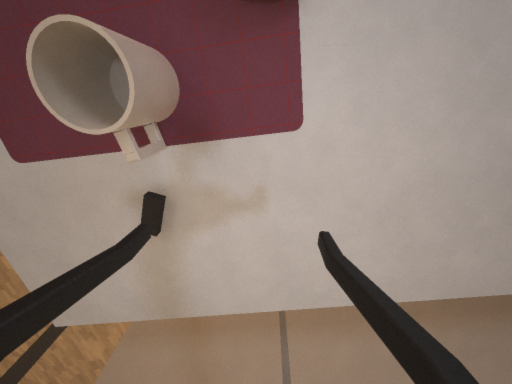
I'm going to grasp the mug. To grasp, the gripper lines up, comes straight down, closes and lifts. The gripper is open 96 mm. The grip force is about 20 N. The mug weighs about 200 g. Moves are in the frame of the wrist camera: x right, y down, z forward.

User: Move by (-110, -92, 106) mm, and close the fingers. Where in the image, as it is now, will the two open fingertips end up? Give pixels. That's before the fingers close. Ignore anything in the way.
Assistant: (92, 126) and (182, 128)

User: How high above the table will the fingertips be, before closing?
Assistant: 21 mm

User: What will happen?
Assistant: It's held firmly, and lifts cleanly.

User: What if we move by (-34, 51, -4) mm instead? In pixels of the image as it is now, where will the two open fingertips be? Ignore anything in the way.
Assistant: (86, 324) and (257, 334)

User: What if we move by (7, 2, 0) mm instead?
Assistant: (162, 234) and (330, 241)

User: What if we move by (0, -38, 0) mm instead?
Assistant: (149, 164) and (318, 169)

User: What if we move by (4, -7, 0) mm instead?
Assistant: (157, 219) and (325, 225)

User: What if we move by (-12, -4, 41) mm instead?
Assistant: (159, 217) and (286, 222)

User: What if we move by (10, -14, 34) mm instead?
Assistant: (186, 204) and (319, 209)

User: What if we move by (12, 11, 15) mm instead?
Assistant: (180, 244) and (330, 251)
